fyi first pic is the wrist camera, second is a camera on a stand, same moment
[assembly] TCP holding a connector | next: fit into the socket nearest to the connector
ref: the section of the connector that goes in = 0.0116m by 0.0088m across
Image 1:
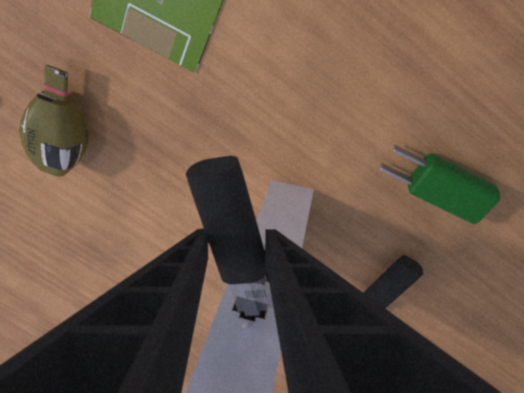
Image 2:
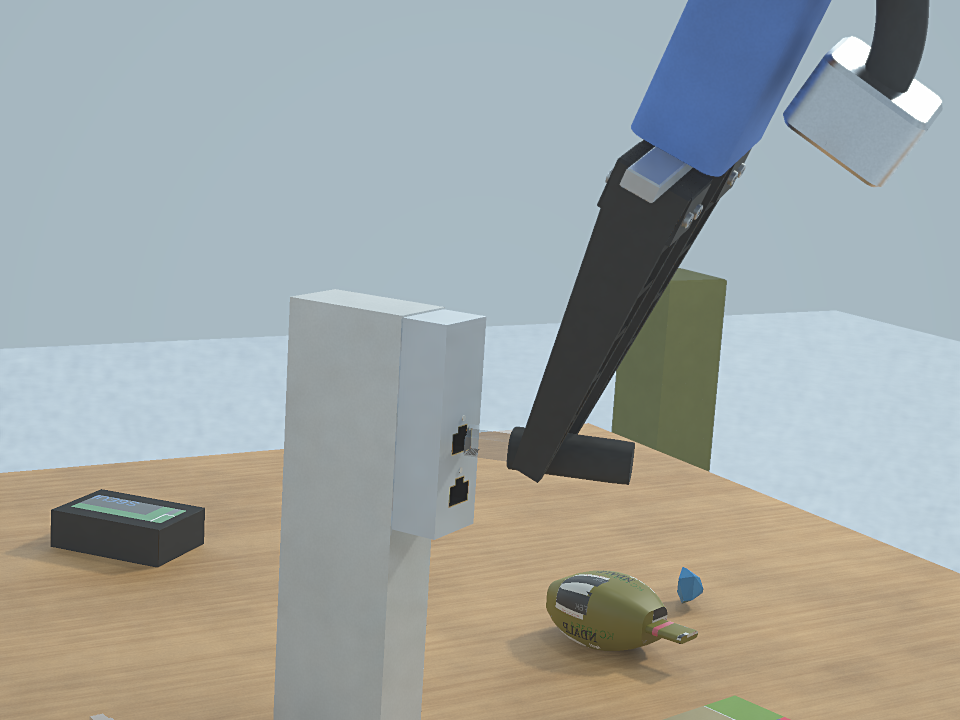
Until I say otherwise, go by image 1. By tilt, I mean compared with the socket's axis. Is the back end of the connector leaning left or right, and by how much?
Left, 22°
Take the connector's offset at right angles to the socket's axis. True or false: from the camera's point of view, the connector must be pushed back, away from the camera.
True
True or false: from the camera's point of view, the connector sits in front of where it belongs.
True
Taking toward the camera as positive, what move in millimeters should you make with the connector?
-1 mm
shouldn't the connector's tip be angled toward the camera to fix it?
no
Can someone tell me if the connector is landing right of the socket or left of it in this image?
It's landing right of it.
